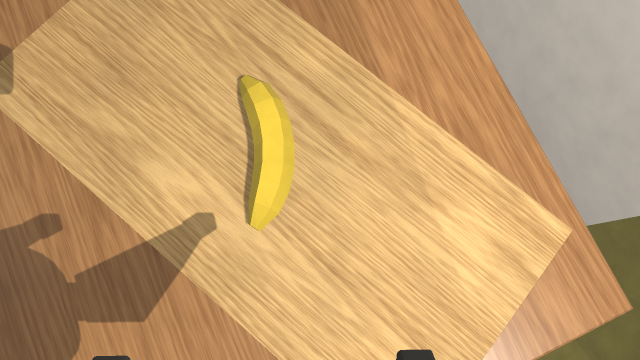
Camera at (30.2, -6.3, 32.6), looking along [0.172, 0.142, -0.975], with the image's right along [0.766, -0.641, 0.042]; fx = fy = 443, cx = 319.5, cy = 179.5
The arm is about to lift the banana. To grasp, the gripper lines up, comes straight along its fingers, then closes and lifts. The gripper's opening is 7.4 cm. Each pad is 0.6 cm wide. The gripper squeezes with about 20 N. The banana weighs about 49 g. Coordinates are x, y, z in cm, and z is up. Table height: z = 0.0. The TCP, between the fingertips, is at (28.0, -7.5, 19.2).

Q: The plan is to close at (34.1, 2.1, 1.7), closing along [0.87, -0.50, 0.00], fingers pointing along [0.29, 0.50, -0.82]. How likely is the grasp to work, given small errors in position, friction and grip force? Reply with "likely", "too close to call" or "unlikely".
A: too close to call
